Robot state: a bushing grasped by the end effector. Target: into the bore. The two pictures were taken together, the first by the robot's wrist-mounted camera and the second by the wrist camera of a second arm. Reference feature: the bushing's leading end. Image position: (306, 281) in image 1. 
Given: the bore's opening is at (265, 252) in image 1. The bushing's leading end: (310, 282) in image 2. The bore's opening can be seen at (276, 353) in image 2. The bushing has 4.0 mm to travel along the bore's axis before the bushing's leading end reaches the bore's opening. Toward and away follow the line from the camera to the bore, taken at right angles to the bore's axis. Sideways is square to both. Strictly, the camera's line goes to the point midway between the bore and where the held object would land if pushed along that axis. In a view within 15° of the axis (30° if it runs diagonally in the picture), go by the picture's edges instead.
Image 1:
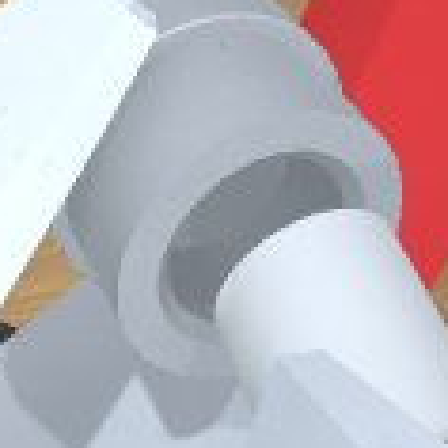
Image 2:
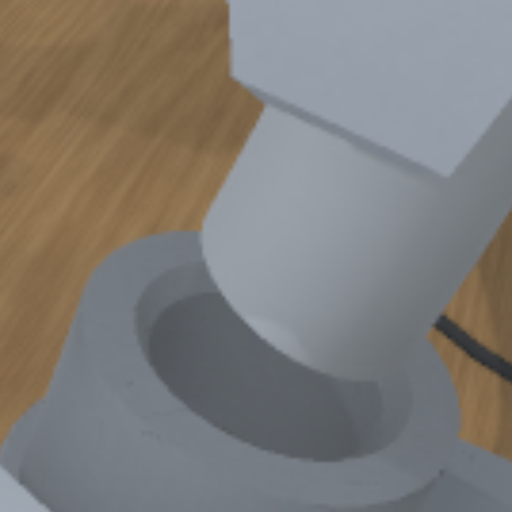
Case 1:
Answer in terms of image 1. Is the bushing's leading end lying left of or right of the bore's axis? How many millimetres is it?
Right, 1 mm
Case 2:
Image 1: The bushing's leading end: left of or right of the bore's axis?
Right
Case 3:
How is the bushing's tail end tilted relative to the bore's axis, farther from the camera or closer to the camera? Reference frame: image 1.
Farther
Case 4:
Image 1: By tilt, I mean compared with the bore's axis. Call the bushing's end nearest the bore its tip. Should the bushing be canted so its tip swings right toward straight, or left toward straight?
Left
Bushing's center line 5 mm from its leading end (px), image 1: (330, 331)
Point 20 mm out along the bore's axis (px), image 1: (384, 426)
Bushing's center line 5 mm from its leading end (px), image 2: (353, 214)
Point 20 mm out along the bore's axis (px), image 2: (397, 30)
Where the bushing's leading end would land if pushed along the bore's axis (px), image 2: (285, 340)
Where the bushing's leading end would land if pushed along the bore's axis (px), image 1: (283, 250)
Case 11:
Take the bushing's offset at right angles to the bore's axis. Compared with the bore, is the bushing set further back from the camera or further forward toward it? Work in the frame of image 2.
Further back
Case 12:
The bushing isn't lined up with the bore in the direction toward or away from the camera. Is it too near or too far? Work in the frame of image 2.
Too far
